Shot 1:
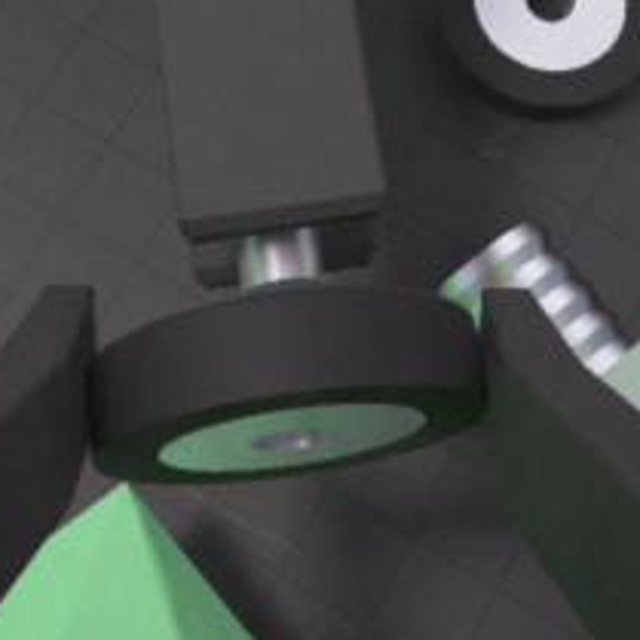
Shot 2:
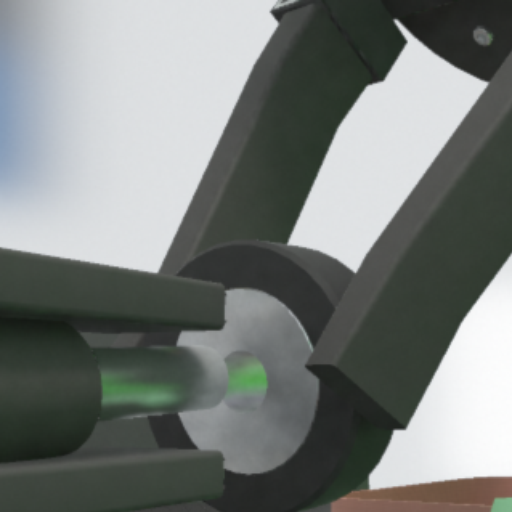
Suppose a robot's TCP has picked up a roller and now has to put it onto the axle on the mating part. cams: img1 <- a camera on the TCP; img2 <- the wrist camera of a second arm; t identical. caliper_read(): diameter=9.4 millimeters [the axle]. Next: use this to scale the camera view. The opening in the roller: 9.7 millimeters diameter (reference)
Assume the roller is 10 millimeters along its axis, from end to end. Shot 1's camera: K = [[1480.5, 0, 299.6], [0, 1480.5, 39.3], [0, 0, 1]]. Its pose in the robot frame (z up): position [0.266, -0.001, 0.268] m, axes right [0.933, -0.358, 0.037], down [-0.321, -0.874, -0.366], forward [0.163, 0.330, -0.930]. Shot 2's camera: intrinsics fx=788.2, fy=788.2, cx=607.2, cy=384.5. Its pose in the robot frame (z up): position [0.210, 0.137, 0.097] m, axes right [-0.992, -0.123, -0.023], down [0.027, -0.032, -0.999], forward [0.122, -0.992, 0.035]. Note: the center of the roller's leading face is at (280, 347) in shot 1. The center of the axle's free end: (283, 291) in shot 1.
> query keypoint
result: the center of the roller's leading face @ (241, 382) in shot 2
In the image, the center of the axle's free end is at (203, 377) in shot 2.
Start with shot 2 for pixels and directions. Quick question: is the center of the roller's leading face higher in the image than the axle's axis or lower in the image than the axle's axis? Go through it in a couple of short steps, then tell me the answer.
Leading end at (241, 382), axle at (203, 377)
Gap along the axis ≈ 5.9 mm
Pushed straight on, it lands at (210, 384)
Its miss has a component of 7.6 px toward the bottom of the picture
Scale that way ≈ 6.88 px/mm
Offset = 7.6 / 6.88 = 1.1 mm
So: lower
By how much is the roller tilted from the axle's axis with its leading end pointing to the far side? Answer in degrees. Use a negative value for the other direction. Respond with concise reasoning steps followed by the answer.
Leading end at (241, 382)
10 mm back along its center line: (289, 378)
If it were straight, that would be at (288, 378)
The difference has a component of 0.4 px to the near side
At about 4.89 px/mm, that's 0.4 / 4.89 = 0.1 mm
Its rear end leans asin(0.1 / 10) = 1° that way, so its leading end points to the far side
So: 1
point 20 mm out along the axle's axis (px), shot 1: (310, 472)
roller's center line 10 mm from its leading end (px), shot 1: (292, 437)
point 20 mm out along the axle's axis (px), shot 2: (299, 371)
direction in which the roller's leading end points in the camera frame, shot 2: [-0.34, 0.07, -0.94]
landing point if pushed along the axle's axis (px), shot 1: (273, 295)
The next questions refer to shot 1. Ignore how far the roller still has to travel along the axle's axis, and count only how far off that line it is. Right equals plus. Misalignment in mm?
-1.2 mm
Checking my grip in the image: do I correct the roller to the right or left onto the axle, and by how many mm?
Right, 1.2 mm
